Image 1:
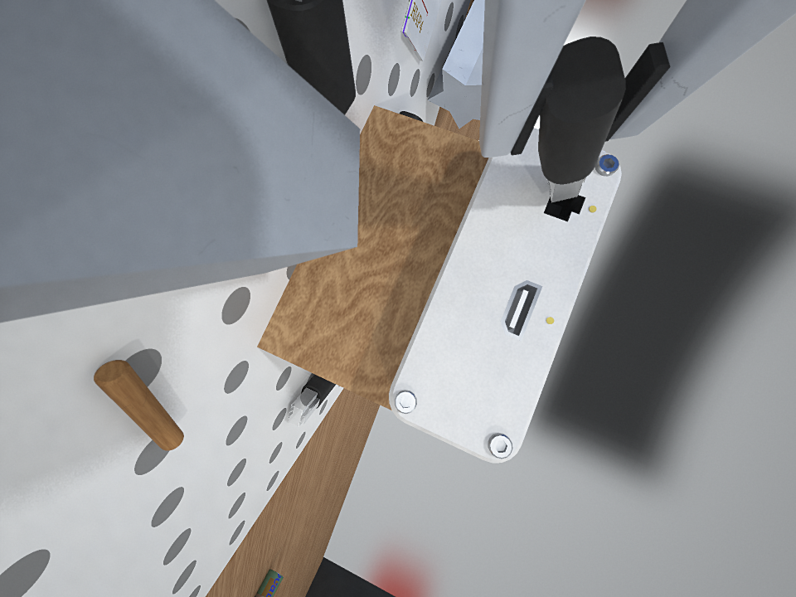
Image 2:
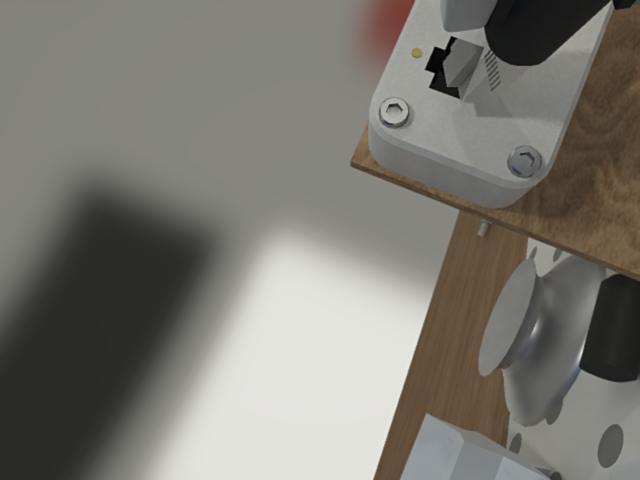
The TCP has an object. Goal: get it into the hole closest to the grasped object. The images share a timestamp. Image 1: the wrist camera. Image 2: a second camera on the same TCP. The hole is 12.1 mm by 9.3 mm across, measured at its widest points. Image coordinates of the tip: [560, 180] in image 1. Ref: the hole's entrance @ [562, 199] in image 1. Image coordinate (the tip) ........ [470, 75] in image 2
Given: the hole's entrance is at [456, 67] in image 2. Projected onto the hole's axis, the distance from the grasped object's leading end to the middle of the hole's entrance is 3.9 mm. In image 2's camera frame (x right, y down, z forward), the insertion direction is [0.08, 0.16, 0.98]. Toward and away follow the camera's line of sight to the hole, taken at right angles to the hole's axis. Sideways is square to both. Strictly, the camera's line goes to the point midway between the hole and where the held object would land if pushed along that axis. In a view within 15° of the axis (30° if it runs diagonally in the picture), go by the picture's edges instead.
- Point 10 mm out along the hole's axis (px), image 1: [577, 181]
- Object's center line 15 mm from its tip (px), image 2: [514, 27]
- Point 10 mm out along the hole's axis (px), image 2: [466, 40]
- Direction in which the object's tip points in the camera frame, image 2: [-0.19, 0.22, 0.96]
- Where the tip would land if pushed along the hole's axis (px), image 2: [466, 84]
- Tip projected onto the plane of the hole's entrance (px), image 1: [555, 187]
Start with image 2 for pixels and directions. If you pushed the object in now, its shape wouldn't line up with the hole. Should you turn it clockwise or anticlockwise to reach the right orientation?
Turn it clockwise.
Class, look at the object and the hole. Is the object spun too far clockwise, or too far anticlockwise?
anticlockwise
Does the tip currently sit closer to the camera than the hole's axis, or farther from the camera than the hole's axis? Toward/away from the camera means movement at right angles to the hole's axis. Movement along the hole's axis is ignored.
Closer
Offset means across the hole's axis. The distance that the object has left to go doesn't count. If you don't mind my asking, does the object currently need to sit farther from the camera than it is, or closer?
farther
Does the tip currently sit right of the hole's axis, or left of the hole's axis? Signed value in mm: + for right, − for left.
3.1
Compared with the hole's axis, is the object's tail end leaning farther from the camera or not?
Yes
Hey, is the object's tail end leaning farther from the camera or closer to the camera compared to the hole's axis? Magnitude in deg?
9° farther
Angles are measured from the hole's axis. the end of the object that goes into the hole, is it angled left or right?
left
